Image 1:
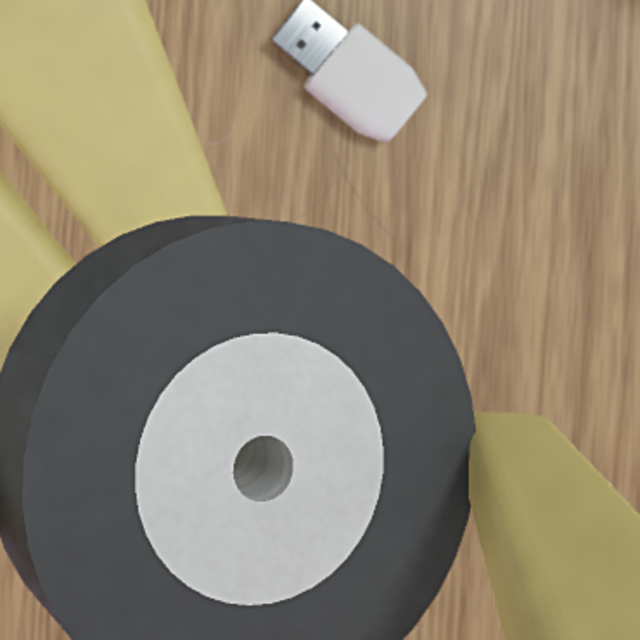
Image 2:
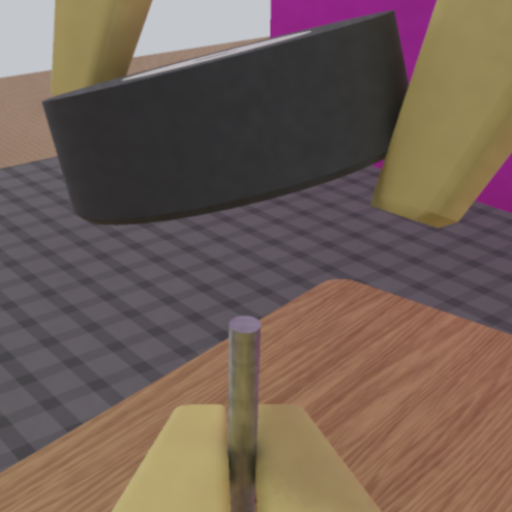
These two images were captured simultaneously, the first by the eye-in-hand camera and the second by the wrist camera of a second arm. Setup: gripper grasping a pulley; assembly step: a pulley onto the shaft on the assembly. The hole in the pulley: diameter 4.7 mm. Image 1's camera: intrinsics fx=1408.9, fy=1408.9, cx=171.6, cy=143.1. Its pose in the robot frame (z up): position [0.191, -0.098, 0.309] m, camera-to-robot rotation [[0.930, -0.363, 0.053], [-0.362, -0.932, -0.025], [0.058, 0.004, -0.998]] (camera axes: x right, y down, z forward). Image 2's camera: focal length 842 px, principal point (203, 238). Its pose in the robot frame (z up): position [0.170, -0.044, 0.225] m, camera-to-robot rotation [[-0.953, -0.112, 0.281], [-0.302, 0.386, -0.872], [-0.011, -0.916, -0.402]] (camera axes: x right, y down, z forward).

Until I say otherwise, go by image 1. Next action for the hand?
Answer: Tilt the pulley's back end 19° left, pivoting on its leading end. Shift the pulley 0.0014 m left and 0.0011 m up in the image. Then slide it straight on.
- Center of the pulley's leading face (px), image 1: (201, 437)
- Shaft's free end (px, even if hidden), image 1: (179, 392)
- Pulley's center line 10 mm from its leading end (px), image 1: (251, 462)
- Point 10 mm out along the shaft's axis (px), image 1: (182, 409)
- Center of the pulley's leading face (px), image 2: (243, 172)
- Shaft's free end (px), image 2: (245, 324)
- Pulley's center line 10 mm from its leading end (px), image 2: (220, 76)
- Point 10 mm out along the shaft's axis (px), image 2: (246, 243)
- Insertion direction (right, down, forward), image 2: [0.00, 0.89, 0.45]
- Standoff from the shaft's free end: 0.0174 m
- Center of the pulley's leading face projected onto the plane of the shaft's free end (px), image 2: (240, 316)
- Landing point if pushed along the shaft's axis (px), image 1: (194, 404)
